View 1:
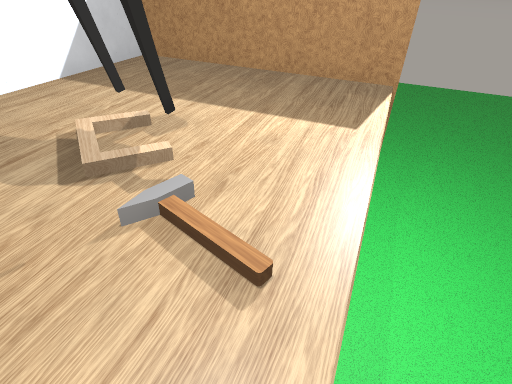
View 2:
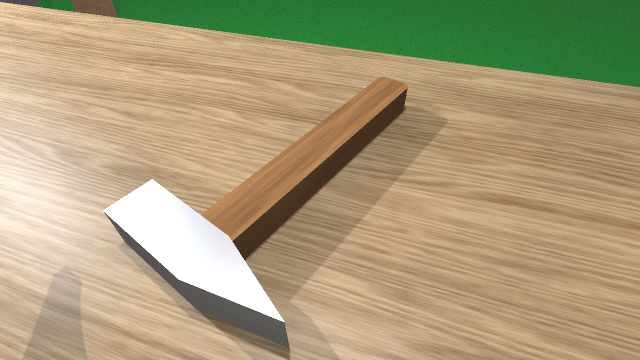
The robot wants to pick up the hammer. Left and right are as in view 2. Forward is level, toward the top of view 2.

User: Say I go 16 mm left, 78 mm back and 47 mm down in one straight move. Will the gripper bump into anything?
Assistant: No
